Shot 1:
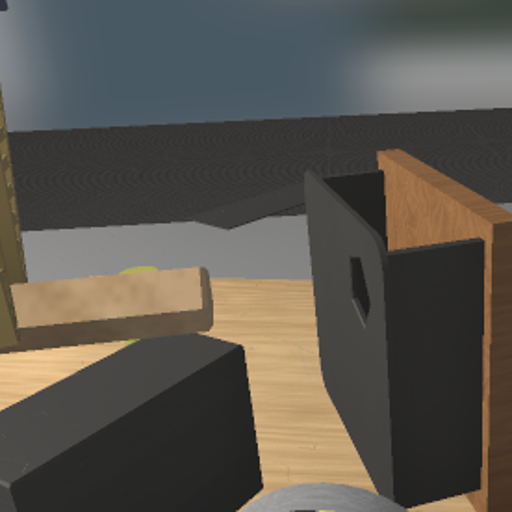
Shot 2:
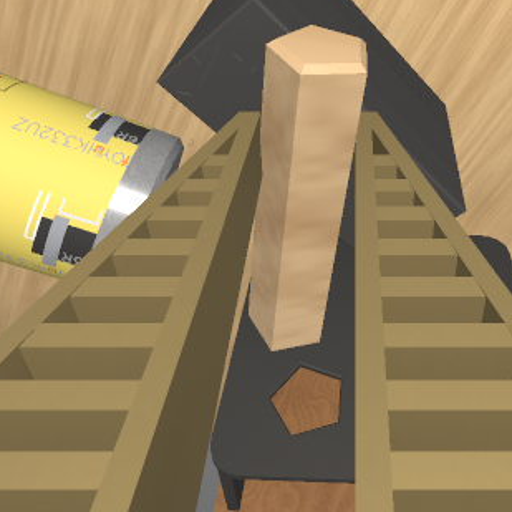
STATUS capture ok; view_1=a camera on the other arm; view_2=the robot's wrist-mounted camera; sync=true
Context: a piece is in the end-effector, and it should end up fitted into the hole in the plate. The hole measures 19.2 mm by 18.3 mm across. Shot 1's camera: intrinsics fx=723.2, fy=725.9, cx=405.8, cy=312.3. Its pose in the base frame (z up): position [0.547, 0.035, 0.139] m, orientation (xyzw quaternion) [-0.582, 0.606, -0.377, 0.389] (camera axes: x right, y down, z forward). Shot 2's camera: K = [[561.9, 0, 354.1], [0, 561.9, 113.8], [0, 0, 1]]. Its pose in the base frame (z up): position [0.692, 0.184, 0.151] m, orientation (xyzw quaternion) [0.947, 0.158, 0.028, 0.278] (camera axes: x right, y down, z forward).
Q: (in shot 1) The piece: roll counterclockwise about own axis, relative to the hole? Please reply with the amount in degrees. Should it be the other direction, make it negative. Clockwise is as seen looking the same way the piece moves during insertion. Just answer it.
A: 2

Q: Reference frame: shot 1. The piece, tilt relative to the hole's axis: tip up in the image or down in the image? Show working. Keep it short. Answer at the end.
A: Tip at [209, 295]
30 mm back along its center line: [77, 308]
If it were straight, that would be at [75, 316]
The difference has a component of 7.4 px up in the image
At about 4.36 px/mm, that's 7.4 / 4.36 = 1.7 mm
Its back end leans asin(1.7 / 30) = 3° that way, so its tip points down in the image
Answer: down

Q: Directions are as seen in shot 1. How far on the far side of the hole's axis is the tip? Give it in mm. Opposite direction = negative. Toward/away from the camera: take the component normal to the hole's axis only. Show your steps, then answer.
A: Shot 1: tip at [209, 295], hole at [358, 289]
Shot 2: tip at [288, 321], hole at [308, 397]
Let g be the gap along the axis, d the offset away from shot 1's camera, and s the offset downward in shot 1
s ≈ -4.3 mm
In shot 1 it looks 35.5 mm out along the axis: 0.97 g + 0.23 d = 35.5
In shot 2 it looks -3.0 mm across the axis (right is positive): 0.98 d - 0.21 s = -3.0
Solving: g = 37.5 mm, d = -4.0 mm
Answer: -4.0

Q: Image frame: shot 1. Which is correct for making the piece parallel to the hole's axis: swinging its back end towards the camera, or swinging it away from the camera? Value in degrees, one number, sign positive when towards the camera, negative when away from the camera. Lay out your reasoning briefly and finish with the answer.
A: If it were straight, the piece would be seen about 88° from end-on
It's seen about 95° from end-on
Its back end leans 95 - 88 = 7° away from the camera, so its tip points towards the camera
Answer: 7

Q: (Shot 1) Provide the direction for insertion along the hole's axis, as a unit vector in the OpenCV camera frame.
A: [0.94, -0.17, 0.29]

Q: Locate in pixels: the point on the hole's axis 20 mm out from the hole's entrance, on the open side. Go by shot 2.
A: [304, 349]

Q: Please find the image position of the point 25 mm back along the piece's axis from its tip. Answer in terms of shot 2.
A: [298, 239]

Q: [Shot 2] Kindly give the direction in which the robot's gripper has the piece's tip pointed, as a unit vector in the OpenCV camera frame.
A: [-0.14, 0.83, 0.54]

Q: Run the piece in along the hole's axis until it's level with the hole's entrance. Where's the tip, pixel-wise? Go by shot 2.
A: [297, 418]

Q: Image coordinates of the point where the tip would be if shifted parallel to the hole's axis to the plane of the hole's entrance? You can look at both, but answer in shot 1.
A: [359, 272]
